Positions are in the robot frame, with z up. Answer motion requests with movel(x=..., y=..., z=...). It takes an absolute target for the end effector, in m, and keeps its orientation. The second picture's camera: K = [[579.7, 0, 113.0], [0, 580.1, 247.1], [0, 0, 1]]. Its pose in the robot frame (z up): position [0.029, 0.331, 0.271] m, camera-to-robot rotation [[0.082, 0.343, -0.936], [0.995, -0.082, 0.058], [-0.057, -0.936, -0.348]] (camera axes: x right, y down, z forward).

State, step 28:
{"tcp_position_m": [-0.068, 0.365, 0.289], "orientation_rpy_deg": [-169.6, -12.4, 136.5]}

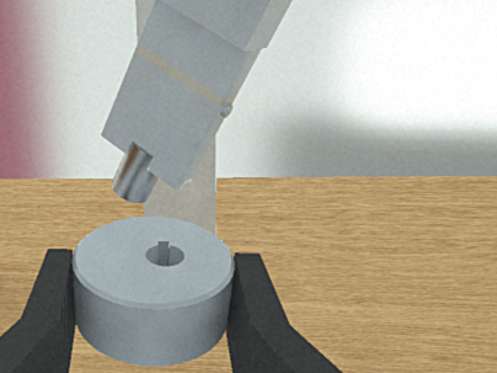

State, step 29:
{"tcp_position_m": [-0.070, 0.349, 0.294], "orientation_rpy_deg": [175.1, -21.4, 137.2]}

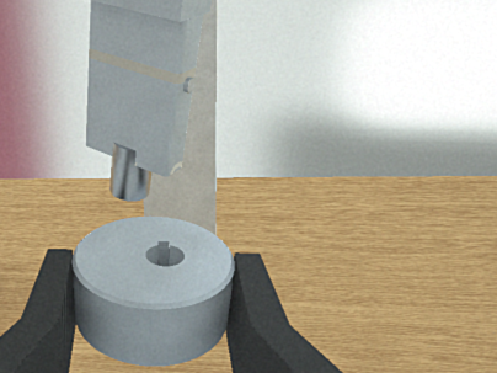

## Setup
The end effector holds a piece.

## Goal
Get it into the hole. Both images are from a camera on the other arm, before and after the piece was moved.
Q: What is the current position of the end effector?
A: [-0.070, 0.349, 0.294]
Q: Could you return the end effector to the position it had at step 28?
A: movel(x=-0.068, y=0.365, z=0.289)
